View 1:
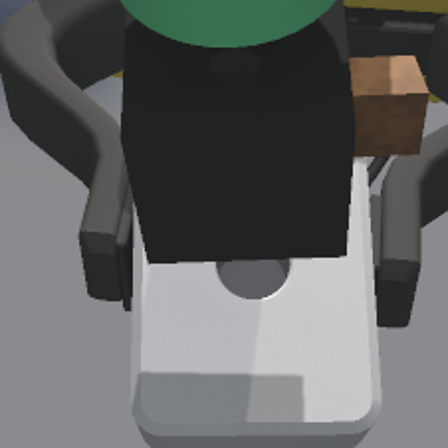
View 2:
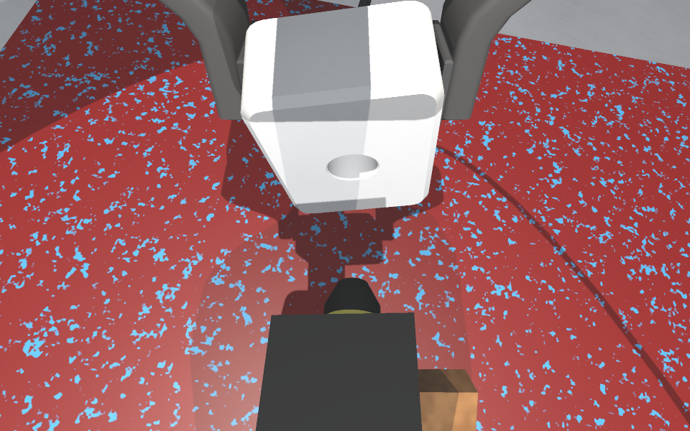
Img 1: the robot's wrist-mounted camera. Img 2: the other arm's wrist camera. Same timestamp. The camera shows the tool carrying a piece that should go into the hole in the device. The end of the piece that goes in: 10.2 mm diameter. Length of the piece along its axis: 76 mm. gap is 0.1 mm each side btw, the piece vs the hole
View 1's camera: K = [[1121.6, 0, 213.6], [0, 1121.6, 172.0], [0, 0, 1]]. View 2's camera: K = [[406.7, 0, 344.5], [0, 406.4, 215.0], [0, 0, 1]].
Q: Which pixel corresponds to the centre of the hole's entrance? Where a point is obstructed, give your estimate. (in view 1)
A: (253, 263)

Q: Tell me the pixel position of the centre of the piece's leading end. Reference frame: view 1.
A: (247, 208)

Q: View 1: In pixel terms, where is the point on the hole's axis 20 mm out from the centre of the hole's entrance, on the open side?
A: (256, 215)

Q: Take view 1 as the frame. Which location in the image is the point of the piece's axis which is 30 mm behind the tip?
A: (236, 48)

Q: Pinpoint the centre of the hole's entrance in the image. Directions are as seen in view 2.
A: (352, 168)

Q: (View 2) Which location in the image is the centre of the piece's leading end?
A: (352, 284)

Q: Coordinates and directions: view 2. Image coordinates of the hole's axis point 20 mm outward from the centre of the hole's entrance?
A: (357, 260)

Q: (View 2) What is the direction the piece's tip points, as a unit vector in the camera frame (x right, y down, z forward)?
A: [0.03, -0.83, 0.56]

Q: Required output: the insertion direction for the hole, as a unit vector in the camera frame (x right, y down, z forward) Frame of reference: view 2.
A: [-0.04, -0.92, 0.38]

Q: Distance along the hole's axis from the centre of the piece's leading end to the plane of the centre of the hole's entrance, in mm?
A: 24.4 mm

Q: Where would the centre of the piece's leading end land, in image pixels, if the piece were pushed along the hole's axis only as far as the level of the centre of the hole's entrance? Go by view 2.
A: (347, 170)

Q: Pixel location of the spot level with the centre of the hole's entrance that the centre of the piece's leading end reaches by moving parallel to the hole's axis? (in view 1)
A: (244, 268)

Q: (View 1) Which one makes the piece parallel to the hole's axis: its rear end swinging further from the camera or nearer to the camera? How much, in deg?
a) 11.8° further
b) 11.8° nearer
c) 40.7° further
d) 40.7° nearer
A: b

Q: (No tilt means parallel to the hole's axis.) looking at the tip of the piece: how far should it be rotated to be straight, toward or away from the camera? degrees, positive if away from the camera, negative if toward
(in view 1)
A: +11.8°

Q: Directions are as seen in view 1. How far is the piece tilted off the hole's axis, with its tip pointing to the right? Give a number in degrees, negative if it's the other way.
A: 3.6

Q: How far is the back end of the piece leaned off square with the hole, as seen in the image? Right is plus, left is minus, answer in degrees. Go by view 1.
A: -3.6°

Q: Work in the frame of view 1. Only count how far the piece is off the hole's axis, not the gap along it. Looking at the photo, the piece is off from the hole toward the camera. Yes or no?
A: Yes

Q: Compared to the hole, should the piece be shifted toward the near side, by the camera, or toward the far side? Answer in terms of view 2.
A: Toward the near side, 0.8 mm.

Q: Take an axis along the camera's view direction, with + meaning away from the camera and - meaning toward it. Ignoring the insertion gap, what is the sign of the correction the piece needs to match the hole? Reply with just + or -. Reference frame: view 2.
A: -

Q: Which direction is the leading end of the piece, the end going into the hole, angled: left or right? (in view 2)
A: right

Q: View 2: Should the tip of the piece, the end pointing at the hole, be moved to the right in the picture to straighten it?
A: No
